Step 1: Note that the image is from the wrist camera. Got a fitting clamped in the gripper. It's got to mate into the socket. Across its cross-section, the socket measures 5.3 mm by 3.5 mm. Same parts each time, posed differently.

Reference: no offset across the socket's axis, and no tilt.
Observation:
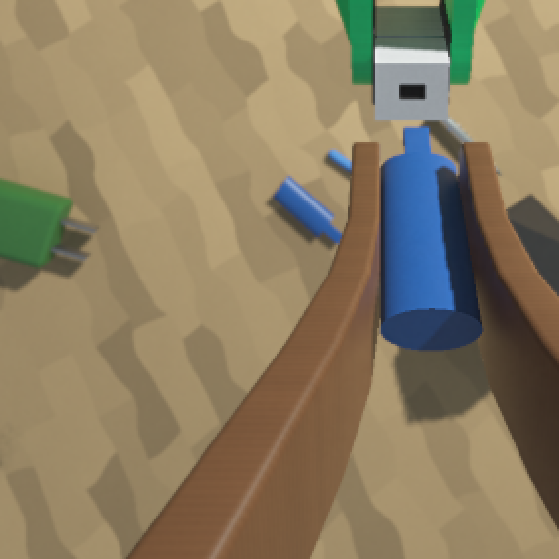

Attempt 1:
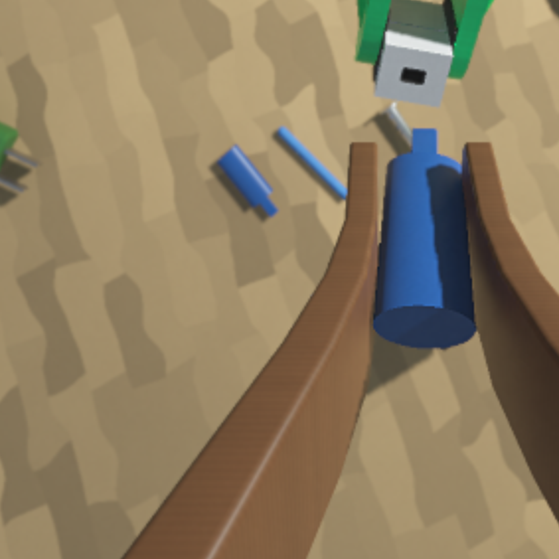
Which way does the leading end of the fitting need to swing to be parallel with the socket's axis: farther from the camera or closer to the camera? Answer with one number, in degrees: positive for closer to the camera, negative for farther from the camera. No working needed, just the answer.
1

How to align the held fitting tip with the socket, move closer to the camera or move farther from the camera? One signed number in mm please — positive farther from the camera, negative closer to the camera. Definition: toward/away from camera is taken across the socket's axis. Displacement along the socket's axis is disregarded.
3.2

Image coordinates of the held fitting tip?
(424, 134)

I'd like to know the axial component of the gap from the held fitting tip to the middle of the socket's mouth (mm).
25.6

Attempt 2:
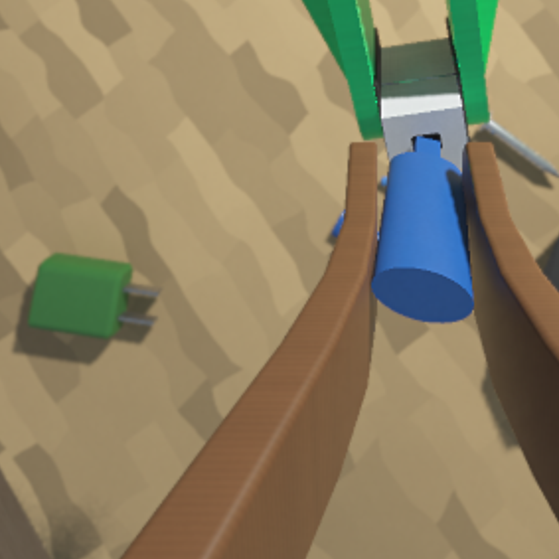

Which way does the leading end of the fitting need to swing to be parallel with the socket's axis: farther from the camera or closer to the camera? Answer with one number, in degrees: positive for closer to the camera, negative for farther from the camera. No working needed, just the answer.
11

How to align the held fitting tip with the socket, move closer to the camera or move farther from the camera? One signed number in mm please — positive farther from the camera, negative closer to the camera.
0.1

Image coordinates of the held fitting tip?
(427, 145)

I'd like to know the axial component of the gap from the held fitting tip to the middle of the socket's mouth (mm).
1.0

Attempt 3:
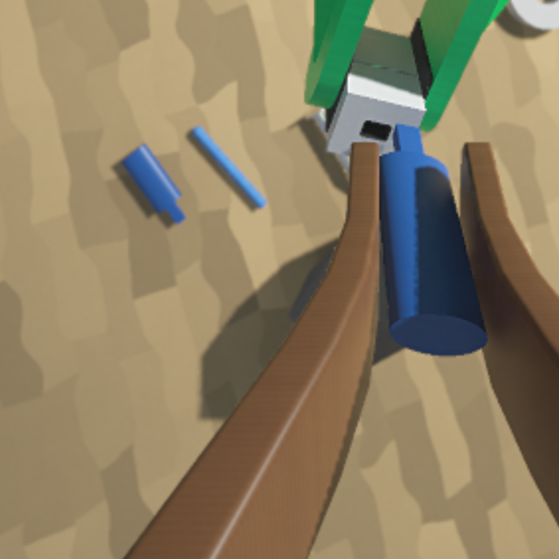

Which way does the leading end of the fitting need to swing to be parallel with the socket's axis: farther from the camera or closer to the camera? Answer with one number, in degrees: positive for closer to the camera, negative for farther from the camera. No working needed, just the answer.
0

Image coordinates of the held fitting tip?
(405, 131)

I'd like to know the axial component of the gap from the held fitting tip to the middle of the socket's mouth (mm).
1.2

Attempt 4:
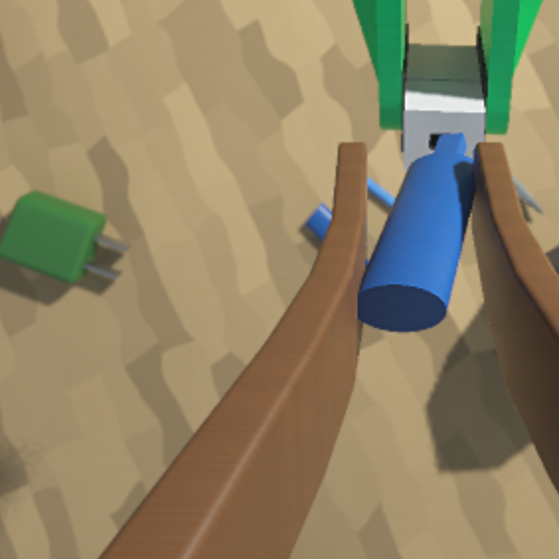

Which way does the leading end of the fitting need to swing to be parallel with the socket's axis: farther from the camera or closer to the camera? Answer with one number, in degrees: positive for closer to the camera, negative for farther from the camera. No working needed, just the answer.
4

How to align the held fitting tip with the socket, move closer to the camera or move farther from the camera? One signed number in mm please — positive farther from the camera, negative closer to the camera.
2.5

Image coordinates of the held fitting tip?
(453, 140)

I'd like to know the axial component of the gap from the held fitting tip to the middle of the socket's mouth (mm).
3.0

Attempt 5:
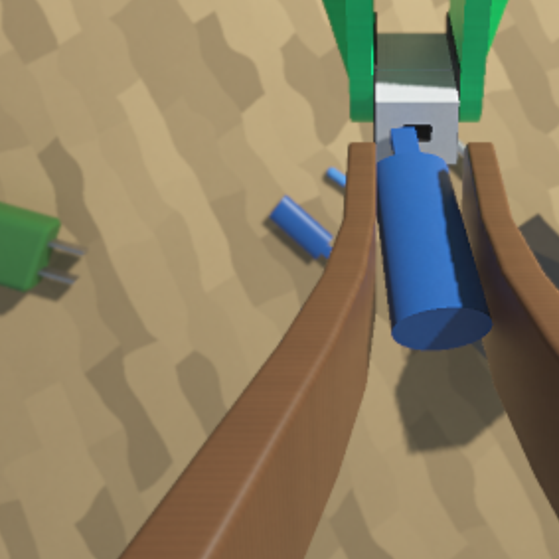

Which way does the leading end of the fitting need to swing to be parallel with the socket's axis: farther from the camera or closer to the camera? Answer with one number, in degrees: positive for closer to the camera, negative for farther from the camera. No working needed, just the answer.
0

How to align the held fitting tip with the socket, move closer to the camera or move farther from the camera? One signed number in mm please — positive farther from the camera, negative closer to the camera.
0.3

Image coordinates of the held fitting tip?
(402, 134)

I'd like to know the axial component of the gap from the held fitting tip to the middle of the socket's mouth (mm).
0.4

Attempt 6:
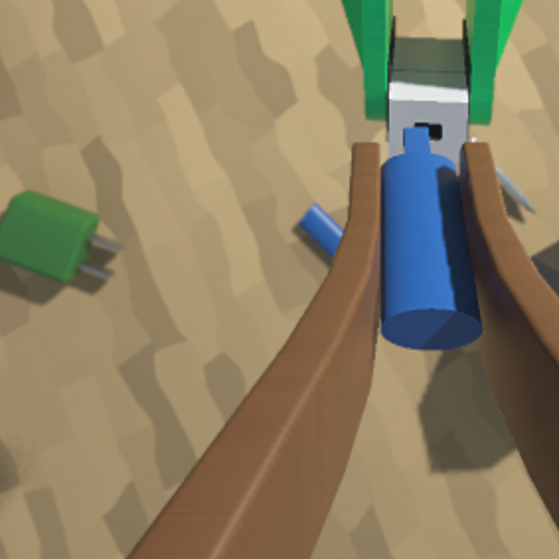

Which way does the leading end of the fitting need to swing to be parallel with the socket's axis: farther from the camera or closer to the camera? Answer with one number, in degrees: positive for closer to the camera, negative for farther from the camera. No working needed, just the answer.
-2

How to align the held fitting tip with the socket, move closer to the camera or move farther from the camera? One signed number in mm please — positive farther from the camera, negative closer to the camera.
2.7

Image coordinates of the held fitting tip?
(415, 133)

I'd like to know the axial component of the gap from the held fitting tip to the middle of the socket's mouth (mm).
4.8

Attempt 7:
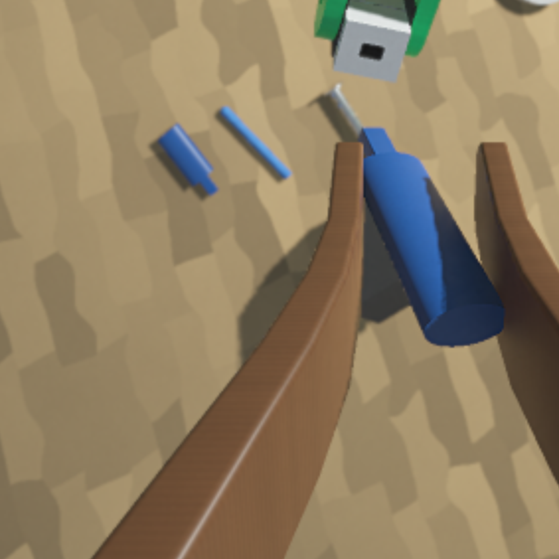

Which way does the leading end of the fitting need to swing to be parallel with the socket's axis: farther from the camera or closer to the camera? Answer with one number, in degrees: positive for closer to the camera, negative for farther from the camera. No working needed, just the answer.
-3

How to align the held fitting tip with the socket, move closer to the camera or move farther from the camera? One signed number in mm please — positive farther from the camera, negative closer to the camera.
1.9

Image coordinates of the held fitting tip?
(370, 133)

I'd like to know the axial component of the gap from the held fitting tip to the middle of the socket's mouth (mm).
31.8
